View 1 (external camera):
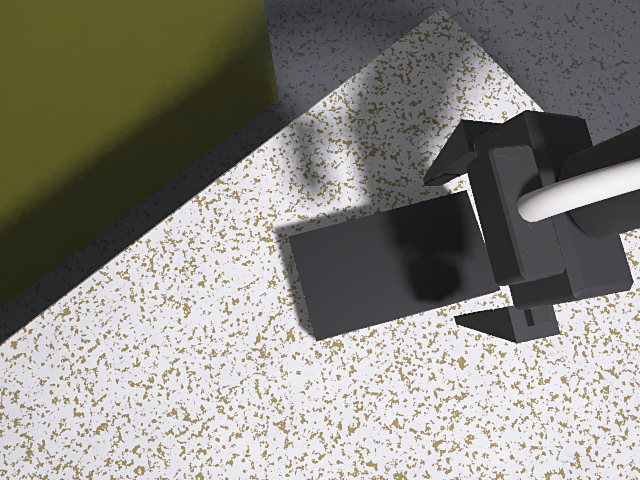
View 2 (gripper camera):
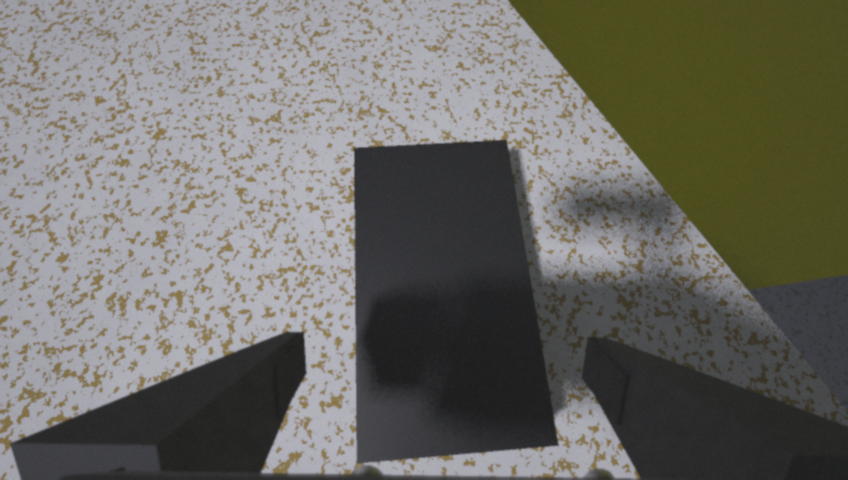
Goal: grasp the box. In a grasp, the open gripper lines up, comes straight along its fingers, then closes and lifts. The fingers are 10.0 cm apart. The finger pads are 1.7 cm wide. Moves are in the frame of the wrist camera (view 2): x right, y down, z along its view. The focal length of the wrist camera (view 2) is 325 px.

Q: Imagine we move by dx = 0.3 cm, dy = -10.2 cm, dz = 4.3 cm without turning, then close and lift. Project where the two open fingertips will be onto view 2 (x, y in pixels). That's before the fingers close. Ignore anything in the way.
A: (344, 113) and (548, 119)

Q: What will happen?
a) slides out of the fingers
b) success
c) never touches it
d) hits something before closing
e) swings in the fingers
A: c
